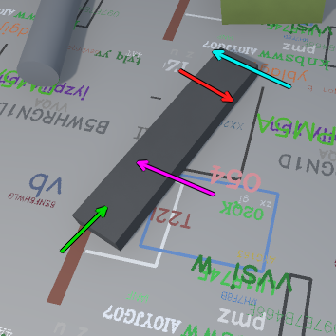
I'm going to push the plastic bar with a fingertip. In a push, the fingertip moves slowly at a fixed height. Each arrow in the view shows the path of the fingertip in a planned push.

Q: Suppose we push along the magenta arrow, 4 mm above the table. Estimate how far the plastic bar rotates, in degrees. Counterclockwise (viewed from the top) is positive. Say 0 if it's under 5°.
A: -29
